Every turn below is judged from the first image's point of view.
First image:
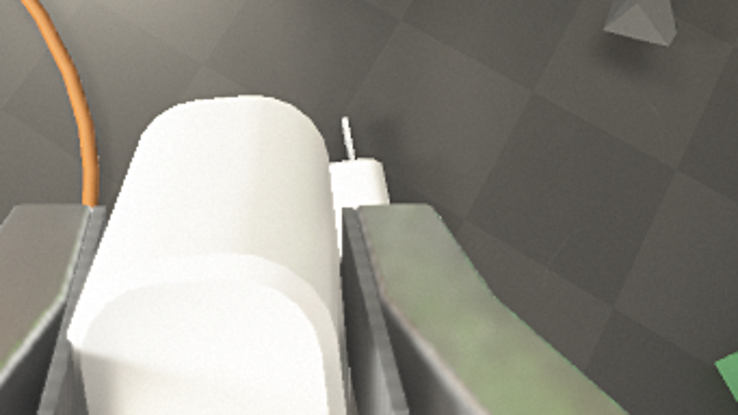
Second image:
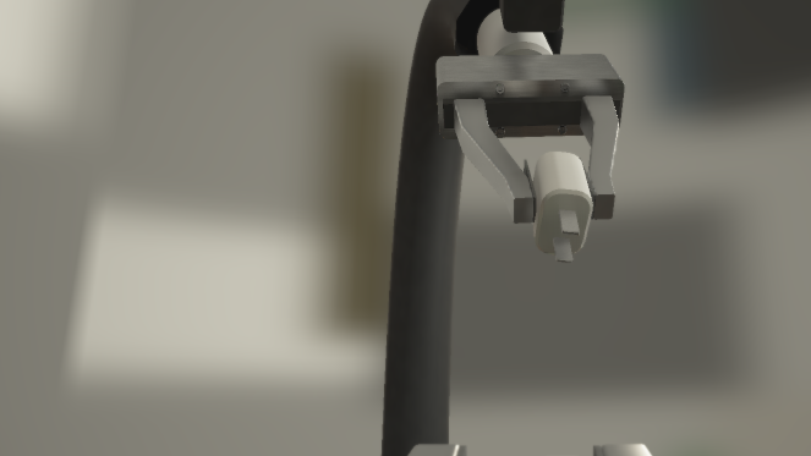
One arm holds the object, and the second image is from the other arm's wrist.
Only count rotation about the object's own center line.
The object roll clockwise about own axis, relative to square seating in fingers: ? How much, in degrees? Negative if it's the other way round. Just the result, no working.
-7.2
